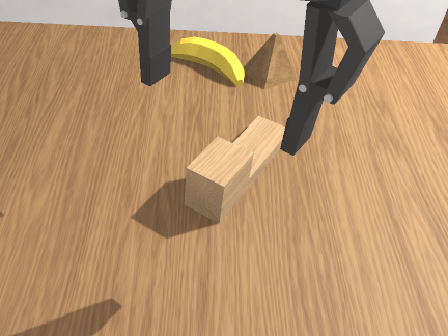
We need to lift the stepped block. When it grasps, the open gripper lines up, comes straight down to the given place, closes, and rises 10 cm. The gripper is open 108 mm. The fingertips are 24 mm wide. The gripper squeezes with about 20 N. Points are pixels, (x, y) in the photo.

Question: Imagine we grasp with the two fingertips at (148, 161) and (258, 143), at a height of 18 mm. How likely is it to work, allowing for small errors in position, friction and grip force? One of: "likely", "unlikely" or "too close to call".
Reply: unlikely
